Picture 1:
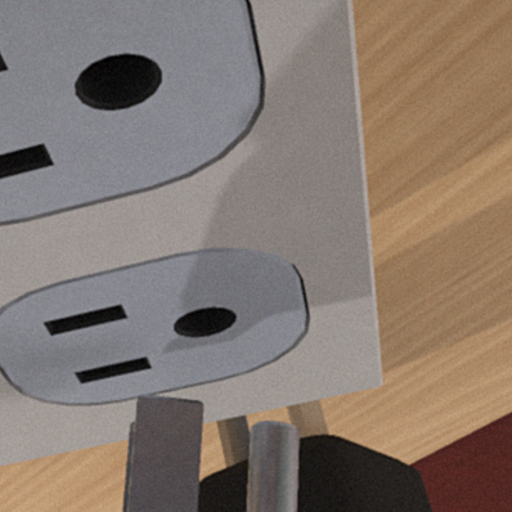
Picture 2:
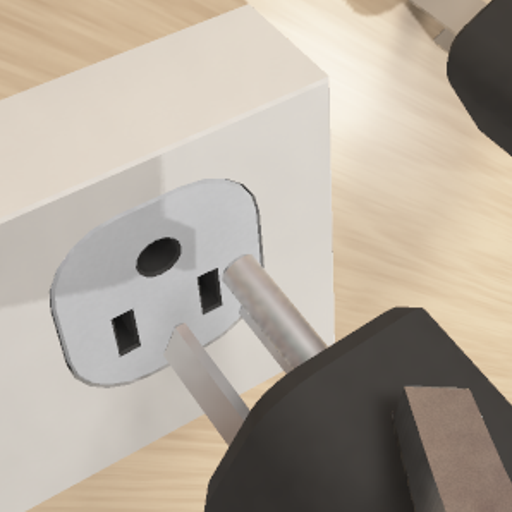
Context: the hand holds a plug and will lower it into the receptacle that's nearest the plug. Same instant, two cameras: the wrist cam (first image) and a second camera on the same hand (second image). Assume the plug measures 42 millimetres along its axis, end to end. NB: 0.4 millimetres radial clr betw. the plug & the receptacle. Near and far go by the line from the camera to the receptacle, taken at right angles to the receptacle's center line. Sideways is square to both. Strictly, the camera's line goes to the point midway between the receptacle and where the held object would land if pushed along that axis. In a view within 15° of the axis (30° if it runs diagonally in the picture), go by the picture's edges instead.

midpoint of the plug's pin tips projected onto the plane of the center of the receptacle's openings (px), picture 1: (199, 343)
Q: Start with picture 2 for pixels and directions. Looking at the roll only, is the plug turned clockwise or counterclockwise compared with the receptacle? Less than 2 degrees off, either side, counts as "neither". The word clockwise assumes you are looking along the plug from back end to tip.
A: clockwise
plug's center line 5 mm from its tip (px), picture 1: (213, 468)
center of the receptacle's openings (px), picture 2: (164, 287)
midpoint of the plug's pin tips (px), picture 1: (215, 418)
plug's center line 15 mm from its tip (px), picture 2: (298, 390)
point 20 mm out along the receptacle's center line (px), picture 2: (240, 401)
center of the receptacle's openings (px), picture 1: (148, 335)
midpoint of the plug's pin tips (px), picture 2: (222, 292)
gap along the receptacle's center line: 8.5 mm
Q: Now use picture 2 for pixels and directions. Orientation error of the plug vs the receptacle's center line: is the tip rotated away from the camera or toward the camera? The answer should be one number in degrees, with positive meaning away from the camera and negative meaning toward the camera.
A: -17
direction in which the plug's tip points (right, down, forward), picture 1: [0.13, -0.92, 0.37]
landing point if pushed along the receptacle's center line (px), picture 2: (190, 249)
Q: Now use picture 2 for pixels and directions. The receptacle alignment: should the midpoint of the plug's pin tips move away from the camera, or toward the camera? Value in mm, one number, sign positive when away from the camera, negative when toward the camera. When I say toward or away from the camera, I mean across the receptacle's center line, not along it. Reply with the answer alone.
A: 3.2
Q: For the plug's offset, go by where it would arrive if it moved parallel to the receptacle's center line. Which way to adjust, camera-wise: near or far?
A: Far.
